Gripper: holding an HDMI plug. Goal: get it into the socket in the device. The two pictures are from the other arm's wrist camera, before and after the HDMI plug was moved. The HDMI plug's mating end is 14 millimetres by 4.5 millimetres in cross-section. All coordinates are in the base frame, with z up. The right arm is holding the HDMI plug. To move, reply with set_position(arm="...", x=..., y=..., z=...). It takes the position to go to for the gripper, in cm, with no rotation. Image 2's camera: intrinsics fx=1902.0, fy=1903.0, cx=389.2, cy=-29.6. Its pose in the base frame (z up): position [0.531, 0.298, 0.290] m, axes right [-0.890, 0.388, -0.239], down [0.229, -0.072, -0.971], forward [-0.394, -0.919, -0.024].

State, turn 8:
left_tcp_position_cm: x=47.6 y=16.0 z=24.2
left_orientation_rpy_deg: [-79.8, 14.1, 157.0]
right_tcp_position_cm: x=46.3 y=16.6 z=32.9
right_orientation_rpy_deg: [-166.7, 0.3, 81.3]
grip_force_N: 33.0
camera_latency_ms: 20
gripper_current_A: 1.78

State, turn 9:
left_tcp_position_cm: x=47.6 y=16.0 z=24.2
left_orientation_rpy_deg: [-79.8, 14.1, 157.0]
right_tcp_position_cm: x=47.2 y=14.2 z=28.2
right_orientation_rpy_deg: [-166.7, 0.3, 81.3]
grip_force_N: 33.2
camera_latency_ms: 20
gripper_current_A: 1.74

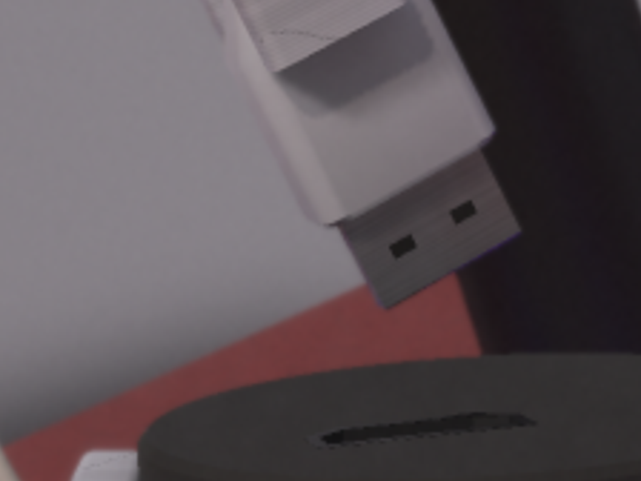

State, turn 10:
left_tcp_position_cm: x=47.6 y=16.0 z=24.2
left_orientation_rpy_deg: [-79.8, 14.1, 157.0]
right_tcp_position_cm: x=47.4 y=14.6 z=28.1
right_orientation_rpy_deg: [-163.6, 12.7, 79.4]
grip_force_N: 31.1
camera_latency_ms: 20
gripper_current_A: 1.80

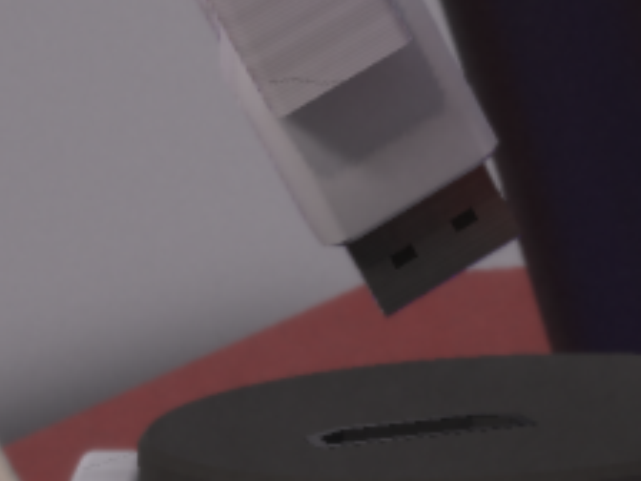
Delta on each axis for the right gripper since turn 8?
x=1.1 y=-2.0 z=-4.8
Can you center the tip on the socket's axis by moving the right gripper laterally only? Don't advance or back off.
set_position(arm="right", x=48.9, y=17.2, z=28.4)
